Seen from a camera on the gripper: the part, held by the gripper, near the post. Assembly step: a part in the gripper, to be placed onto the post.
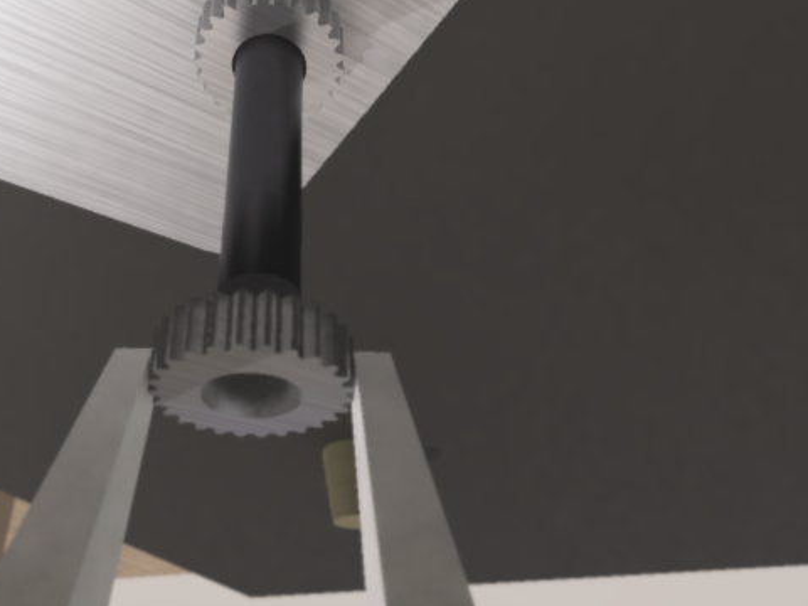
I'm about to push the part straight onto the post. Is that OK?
Yes. It's lined up and straight, so guide it straight on.

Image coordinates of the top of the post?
(259, 298)

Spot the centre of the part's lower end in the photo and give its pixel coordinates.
(253, 346)

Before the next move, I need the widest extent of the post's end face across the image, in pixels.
84 px

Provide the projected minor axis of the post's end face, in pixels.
48 px

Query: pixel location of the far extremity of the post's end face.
(258, 321)

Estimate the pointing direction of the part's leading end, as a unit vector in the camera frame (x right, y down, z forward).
[0.01, -0.87, 0.49]

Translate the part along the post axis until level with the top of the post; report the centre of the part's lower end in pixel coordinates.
(256, 296)

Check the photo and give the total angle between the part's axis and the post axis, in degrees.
0°
